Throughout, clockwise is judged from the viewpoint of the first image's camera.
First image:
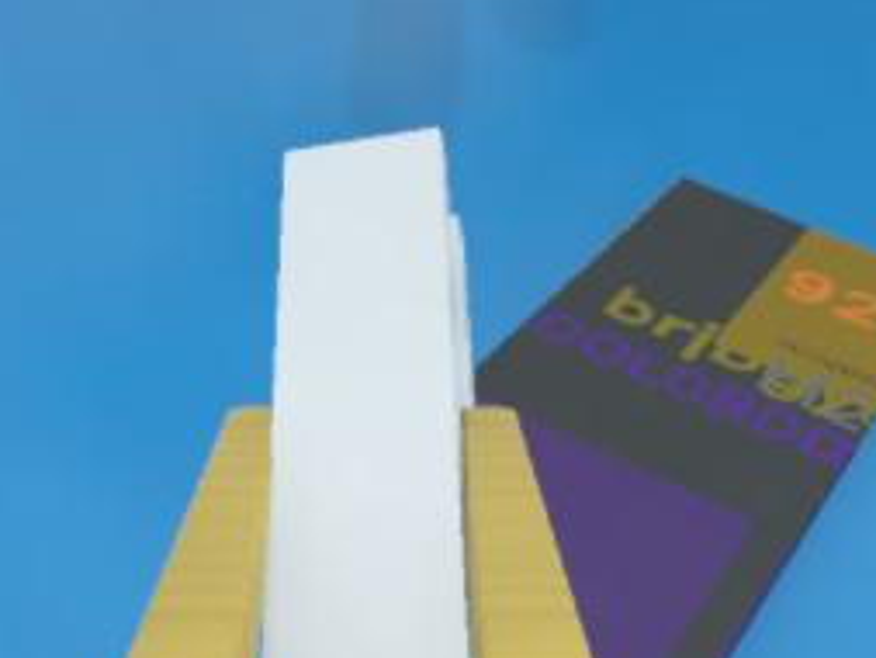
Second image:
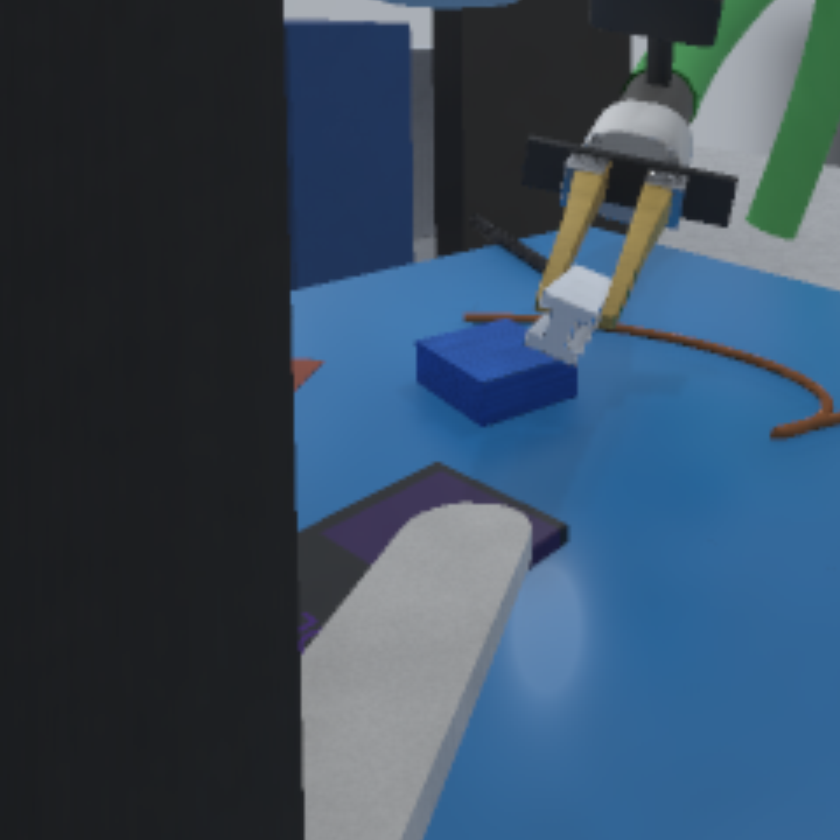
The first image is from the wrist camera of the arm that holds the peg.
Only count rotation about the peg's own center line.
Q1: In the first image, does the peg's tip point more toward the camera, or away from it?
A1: away
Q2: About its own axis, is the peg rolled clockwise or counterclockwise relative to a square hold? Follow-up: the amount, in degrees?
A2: counterclockwise, 10.3°
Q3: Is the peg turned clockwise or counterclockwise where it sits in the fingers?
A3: counterclockwise
